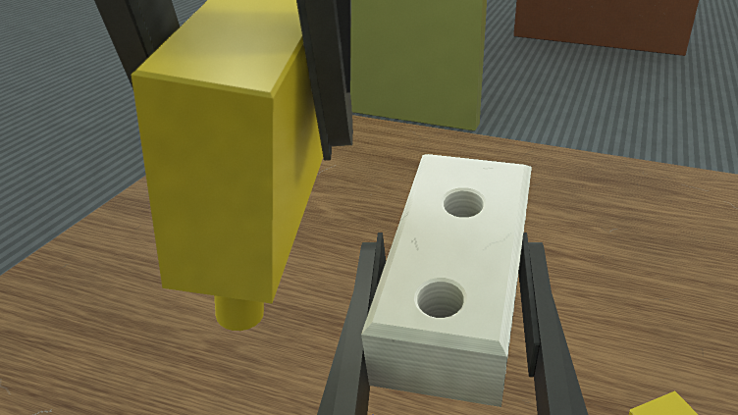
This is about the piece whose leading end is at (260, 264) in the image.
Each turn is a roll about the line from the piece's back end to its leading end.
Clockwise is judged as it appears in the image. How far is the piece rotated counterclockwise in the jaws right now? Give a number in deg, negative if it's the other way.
-7
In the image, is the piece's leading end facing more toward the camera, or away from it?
Away
